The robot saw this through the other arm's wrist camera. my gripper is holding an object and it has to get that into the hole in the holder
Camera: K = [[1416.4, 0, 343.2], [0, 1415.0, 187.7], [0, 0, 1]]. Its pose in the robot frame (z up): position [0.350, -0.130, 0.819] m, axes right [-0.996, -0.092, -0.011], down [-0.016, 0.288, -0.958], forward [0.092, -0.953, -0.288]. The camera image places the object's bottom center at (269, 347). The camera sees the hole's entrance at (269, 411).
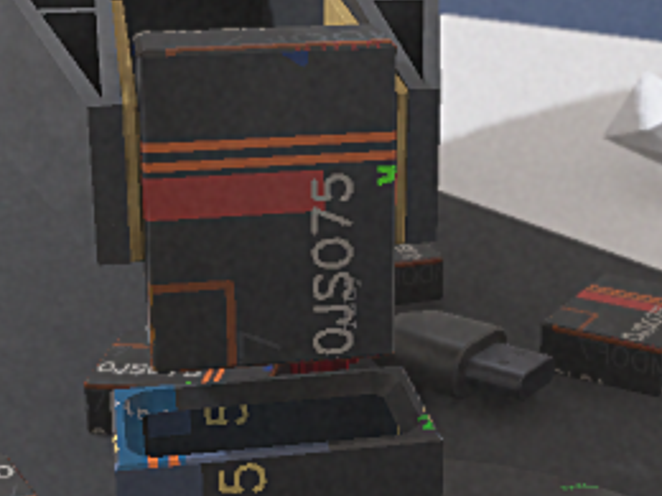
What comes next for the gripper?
It's lined up and straight, so push it straight in.
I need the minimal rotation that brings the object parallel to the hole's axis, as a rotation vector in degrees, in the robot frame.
[0, 0, 0]
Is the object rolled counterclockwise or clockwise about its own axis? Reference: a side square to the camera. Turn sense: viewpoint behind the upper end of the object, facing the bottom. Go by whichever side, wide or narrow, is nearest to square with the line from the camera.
counterclockwise
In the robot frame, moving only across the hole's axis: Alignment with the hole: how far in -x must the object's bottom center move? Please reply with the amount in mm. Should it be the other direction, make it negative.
-0.2
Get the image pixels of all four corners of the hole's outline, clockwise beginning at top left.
(140, 398), (381, 377), (405, 425), (145, 450)
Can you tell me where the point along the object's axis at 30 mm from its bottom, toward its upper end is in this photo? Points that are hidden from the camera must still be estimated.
(262, 53)
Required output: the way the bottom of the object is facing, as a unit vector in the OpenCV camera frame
[0.00, 0.96, 0.29]
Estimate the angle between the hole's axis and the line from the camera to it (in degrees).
64 deg
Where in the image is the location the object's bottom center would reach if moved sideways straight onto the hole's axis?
(267, 345)
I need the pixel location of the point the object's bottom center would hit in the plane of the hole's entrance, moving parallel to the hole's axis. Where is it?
(271, 413)
